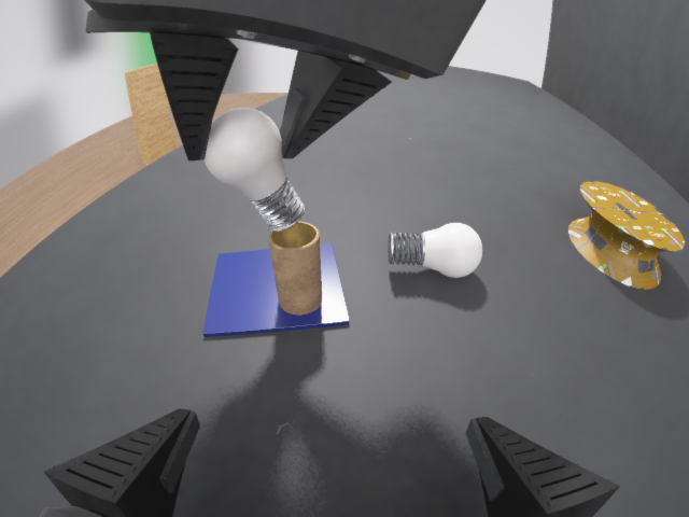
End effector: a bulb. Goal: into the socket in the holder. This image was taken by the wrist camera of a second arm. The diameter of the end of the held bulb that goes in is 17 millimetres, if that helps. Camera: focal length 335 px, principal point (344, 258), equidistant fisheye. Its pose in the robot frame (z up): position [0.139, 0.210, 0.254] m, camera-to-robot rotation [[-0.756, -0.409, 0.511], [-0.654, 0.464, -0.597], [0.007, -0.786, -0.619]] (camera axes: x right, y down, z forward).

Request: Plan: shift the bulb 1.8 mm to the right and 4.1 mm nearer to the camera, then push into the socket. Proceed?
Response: No. Swing the bulb's back end 23.4 degrees to the right and 2.6 degrees further from the camera, pivoting on its lower end. Then make that move, and slide it straight in.

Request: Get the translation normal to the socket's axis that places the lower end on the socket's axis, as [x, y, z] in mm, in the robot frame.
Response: [-4.3, 1.1, 0.0]

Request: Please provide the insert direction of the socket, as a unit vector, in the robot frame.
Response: [0.00, 0.00, -1.00]

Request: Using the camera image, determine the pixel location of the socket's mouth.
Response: (293, 234)

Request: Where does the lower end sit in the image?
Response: (287, 217)

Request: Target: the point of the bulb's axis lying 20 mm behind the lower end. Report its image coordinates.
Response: (262, 179)

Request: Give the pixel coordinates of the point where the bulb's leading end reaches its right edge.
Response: (304, 209)

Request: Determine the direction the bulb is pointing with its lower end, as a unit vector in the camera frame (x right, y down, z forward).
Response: [0.38, 0.65, 0.66]

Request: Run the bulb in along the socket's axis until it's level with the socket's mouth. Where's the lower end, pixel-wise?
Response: (288, 229)
